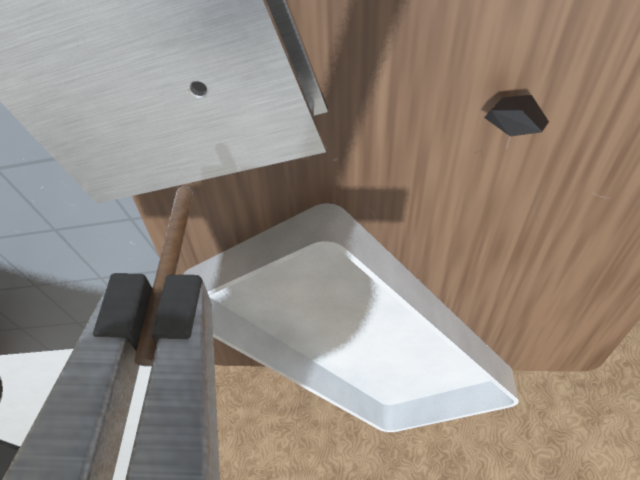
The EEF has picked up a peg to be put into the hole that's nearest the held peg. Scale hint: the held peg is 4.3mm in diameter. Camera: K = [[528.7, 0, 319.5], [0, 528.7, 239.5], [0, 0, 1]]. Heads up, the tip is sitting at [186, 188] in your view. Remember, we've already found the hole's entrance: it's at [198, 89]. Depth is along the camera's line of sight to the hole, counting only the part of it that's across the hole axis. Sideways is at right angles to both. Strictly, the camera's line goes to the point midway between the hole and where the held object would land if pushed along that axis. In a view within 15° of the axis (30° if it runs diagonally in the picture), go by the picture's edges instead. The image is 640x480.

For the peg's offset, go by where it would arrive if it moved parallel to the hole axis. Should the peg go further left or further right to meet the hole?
left

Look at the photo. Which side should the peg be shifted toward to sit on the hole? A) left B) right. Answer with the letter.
A

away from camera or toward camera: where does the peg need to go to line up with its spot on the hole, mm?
toward camera, 8 mm

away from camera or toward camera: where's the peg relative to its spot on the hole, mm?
away from camera, 8 mm

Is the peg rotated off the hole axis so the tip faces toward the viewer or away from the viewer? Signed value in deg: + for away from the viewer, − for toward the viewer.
-4

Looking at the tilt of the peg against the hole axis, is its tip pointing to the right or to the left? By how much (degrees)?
Left, 2°

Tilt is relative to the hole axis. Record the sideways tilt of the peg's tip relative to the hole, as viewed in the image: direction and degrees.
Left, 2°

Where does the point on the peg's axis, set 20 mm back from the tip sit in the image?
[171, 252]

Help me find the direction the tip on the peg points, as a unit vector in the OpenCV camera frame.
[0.03, -0.82, 0.58]

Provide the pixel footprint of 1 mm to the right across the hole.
3.7

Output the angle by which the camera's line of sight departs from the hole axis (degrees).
38°

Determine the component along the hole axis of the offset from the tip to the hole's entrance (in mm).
30 mm

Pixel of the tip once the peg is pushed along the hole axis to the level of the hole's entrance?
[206, 115]
